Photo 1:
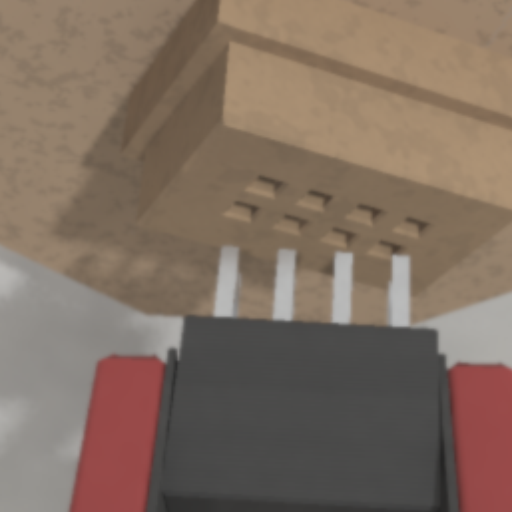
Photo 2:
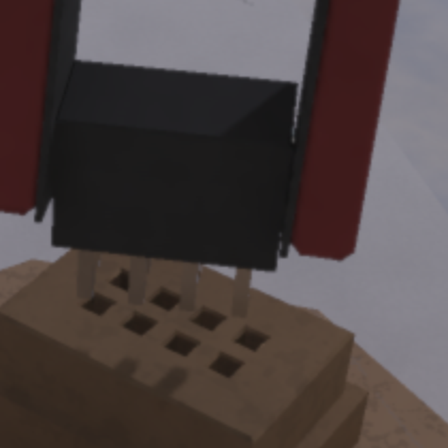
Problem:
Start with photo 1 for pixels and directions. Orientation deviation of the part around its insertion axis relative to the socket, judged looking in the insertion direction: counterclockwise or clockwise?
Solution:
counterclockwise
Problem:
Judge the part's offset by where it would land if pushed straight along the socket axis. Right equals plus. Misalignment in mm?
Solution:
-1.2 mm
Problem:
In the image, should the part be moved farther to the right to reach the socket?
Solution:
Yes
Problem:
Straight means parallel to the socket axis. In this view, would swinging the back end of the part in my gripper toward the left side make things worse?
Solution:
Yes
